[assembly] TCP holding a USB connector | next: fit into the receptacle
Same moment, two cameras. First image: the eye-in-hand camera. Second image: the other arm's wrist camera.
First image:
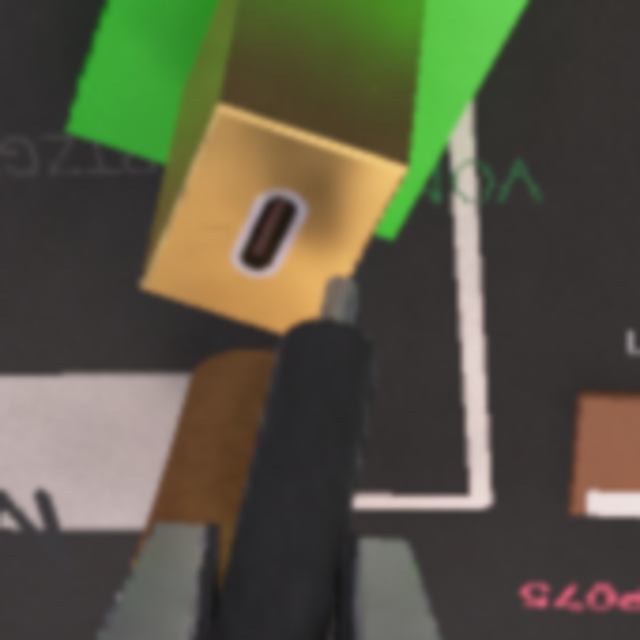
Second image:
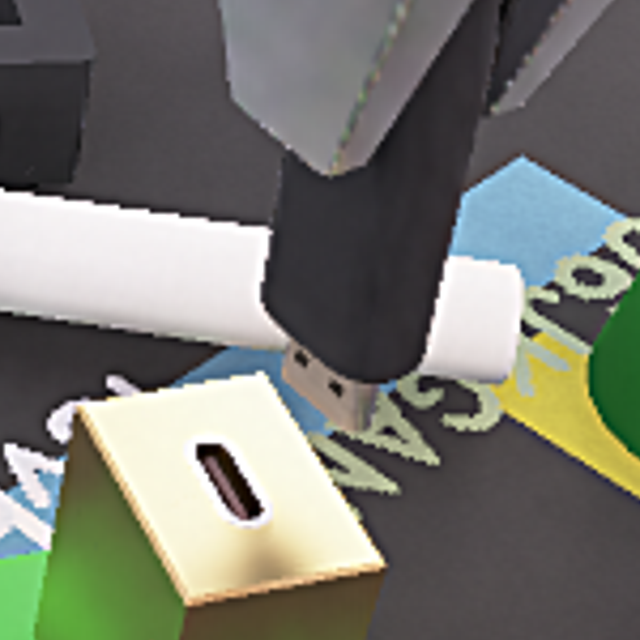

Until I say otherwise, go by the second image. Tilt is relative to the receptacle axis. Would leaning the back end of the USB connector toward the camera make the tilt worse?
Yes
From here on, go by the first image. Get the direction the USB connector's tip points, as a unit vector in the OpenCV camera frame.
[0.19, -0.76, 0.62]
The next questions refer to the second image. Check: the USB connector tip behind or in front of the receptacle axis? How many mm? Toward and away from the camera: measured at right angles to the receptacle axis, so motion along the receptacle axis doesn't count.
Behind, 3.8 mm
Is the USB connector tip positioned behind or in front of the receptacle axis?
Behind
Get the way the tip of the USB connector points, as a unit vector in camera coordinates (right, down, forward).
[0.03, 0.67, 0.74]
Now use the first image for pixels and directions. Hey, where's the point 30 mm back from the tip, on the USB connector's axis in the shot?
[275, 615]
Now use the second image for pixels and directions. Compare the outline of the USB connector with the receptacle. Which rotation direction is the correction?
Clockwise
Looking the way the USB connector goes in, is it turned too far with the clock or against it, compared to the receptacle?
Against it
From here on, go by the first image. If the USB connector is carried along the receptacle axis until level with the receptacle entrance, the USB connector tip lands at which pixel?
[345, 257]
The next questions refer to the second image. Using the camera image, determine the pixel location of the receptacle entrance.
[228, 480]
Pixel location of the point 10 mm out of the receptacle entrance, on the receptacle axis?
[253, 377]
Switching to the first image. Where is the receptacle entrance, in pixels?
[268, 234]
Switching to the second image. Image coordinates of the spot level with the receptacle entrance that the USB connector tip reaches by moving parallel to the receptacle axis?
[308, 463]
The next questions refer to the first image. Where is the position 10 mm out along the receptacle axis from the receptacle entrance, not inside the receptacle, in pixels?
[253, 324]
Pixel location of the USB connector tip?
[338, 311]
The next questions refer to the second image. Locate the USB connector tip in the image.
[325, 400]
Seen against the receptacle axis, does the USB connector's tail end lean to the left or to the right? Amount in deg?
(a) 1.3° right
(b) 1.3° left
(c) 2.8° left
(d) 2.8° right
c
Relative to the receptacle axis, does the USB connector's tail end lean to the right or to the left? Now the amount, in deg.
Left, 2.8°
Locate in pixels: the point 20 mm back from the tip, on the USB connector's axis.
[369, 181]
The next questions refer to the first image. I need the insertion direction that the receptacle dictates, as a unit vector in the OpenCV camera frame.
[0.14, -0.78, 0.61]
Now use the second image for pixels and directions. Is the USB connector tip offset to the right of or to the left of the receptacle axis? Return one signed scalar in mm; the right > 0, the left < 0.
+5.3
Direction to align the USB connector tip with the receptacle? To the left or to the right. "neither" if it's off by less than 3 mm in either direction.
Left
